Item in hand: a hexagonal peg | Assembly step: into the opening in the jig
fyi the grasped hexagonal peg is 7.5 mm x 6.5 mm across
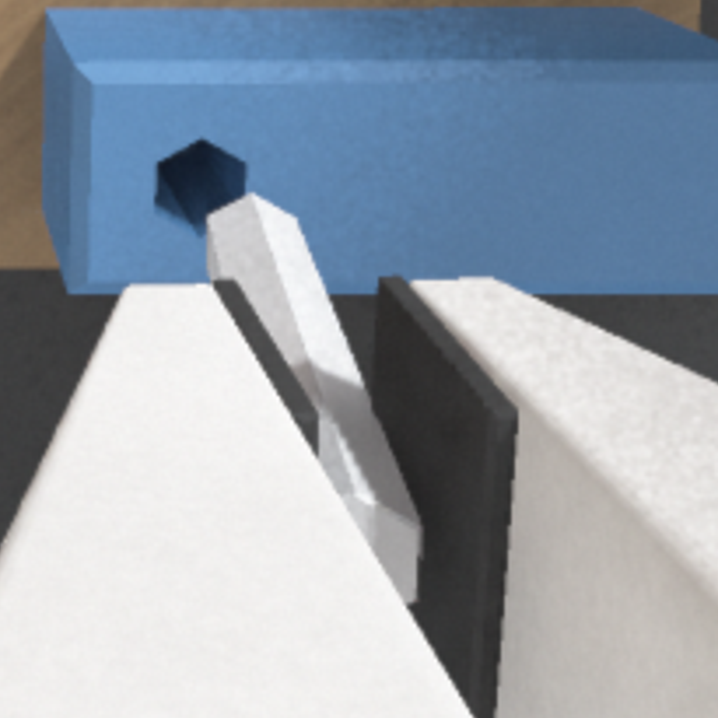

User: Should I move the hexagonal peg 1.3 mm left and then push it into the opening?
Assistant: Not yet. Tilt the hexagonal peg's rear end 6 degrees right, pivoting on its tip. Then make that move, and guide it straight in.

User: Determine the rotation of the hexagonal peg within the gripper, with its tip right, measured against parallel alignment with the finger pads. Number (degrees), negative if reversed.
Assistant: 7
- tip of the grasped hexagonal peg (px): [250, 240]
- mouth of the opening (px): [200, 188]
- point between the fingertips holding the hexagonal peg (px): [299, 426]
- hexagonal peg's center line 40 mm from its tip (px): [316, 450]
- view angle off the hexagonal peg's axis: 18 degrees
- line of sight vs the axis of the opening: 18 degrees
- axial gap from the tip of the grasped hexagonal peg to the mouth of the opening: 15.1 mm
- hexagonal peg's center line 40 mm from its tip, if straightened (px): [388, 445]
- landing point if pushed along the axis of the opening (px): [215, 188]
